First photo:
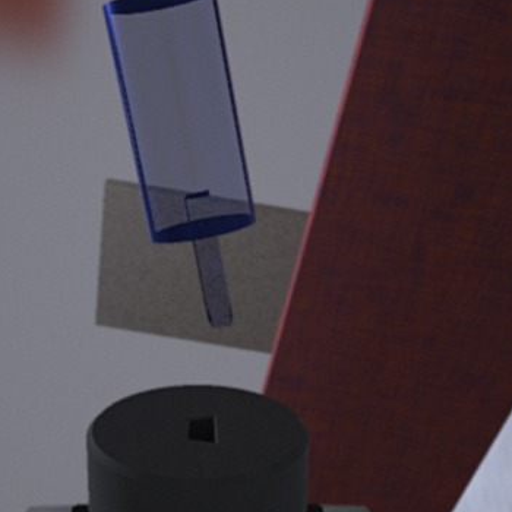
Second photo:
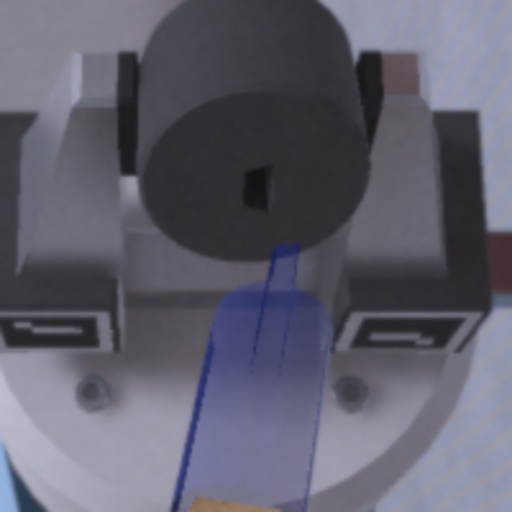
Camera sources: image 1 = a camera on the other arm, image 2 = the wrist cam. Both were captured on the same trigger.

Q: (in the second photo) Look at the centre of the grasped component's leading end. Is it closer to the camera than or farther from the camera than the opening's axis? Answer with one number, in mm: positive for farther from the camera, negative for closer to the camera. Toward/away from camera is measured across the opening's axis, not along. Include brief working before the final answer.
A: The second photo: tip at [285, 259], opening at [257, 189]
The first photo: tip at [221, 321], opening at [202, 428]
Let g be the gap along the axis, d the offset away from the second photo's camera, and s the offset to the right in the second photo
s ≈ 1.9 mm
In the second photo it looks 6.1 mm out along the axis: 0.65 g + 0.76 d - 0.01 s = 6.1
In the first photo it looks 9.7 mm out along the axis: 0.9 g - 0.43 d + 0.06 s = 9.7
Solving: g = 10.3 mm, d = -0.8 mm
So: -0.8
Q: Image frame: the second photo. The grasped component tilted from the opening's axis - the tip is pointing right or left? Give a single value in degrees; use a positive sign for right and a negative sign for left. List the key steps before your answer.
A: Tip at [285, 259]
20 mm back along its center line: [252, 439]
If it were straight, that would be at [303, 445]
The difference has a component of 50.0 px left
At about 13.45 px/mm, that's 50.0 / 13.45 = 3.7 mm
Its back end leans asin(3.7 / 20) = 11° that way, so its tip points right
So: 11
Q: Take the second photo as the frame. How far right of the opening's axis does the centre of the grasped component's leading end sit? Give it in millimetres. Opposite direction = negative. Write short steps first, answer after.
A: Tip at [285, 259], opening at [257, 189]
Gap along the axis ≈ 10.2 mm
Pushed straight in, it lands at [278, 181]
Its miss has a component of 21.4 px right
Scale that way ≈ 11.14 px/mm
Offset = 21.4 / 11.14 = 1.9 mm
So: 1.9
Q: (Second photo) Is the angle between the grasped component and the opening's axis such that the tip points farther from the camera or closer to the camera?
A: Farther
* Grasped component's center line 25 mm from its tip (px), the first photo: [168, 45]
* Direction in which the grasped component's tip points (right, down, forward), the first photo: [0.19, 0.96, 0.20]
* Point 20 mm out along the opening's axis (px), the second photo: [270, 352]
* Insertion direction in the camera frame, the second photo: [0.03, -0.77, 0.64]
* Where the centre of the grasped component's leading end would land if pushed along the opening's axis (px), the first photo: [220, 423]
